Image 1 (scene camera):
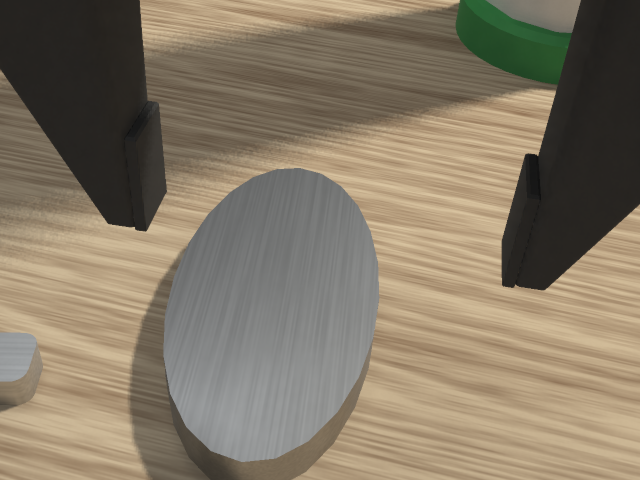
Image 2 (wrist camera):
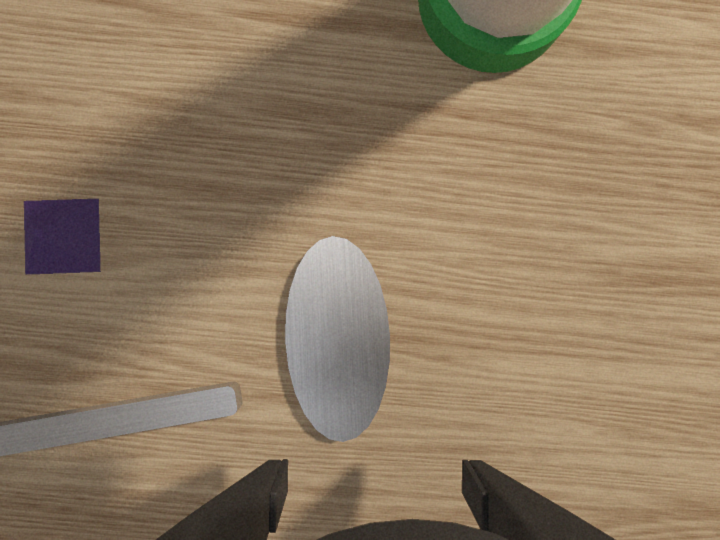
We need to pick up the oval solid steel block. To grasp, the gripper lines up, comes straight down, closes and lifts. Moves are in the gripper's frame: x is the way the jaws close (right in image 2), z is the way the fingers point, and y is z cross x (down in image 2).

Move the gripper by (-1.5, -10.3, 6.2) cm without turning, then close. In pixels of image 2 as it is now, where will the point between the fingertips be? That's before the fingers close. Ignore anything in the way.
(344, 227)

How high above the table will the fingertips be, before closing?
0.8 cm

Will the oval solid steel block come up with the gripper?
No.

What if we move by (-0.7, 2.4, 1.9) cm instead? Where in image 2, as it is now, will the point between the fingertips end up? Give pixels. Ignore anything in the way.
(356, 506)

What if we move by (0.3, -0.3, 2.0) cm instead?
(380, 442)

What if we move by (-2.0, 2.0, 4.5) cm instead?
(329, 464)
